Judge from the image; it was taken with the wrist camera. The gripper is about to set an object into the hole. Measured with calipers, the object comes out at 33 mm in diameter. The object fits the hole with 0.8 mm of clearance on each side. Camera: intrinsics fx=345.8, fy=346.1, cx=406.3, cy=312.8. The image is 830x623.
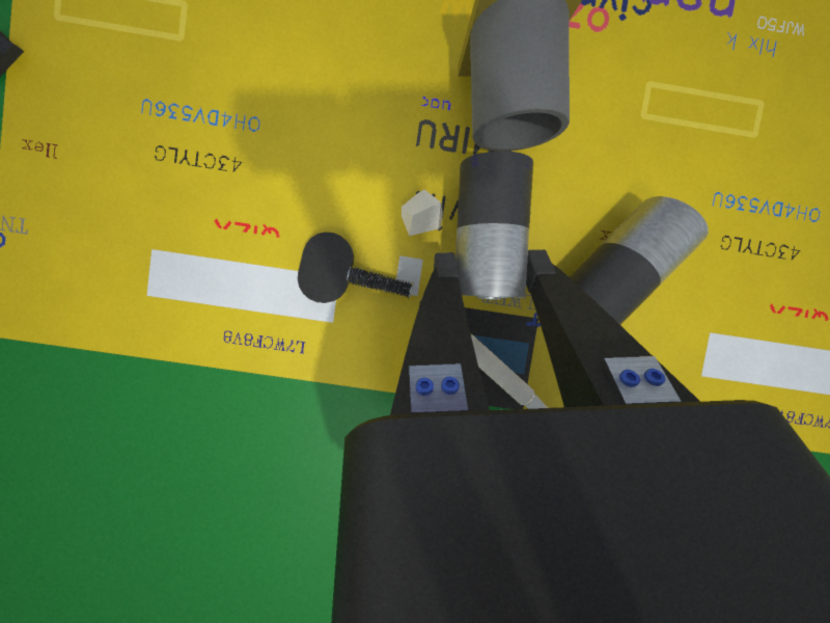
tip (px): (495, 164)
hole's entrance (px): (519, 132)
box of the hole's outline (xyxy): [479, 112, 561, 149]
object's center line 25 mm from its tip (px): (492, 219)
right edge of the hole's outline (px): (561, 126)
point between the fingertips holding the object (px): (488, 261)
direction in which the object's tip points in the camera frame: [0.04, -1.00, -0.07]

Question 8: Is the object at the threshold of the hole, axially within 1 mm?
no
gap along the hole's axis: 10.8 mm
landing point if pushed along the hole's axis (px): (495, 140)

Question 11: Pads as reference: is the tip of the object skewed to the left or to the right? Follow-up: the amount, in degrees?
4° right

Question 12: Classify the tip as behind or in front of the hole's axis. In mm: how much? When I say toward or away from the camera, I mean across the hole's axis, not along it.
4.1 mm behind

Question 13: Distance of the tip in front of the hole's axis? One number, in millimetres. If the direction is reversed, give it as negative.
-4.1

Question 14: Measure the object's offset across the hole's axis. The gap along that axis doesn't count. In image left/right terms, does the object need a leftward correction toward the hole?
No

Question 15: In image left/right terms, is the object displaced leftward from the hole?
Yes
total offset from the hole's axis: 11.1 mm
